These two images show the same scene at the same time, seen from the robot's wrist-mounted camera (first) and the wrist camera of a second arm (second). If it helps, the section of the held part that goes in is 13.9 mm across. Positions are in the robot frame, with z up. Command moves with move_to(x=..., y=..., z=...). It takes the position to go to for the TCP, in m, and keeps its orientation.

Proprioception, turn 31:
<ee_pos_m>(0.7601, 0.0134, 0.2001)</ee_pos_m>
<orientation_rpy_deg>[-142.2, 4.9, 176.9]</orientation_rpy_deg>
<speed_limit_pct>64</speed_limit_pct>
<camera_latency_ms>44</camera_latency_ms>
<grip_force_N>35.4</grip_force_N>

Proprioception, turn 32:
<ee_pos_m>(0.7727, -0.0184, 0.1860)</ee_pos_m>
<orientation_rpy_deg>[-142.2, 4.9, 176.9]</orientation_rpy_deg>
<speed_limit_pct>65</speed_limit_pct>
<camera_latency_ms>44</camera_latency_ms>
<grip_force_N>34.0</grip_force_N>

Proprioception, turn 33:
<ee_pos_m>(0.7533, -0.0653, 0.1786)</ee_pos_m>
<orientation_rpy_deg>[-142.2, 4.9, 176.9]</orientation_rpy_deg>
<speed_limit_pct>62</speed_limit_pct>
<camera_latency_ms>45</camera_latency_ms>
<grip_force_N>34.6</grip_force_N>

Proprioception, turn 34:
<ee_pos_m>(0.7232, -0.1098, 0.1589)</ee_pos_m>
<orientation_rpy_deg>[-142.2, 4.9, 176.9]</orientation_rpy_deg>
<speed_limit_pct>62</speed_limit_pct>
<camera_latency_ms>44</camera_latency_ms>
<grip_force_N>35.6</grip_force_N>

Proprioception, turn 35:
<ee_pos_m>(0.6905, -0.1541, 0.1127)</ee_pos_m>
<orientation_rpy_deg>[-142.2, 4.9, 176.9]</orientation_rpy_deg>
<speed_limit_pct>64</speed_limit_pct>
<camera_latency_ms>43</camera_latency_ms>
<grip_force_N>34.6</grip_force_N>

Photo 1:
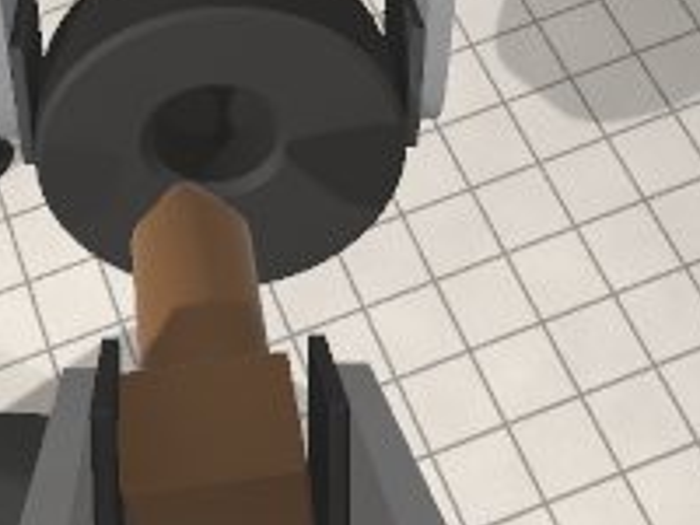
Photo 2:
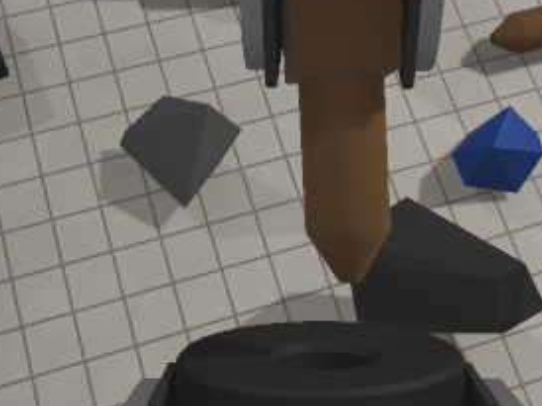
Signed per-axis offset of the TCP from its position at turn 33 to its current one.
(-0.0628, -0.0888, -0.0659)
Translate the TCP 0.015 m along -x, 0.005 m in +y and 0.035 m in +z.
move_to(x=0.6755, y=-0.1491, z=0.1477)
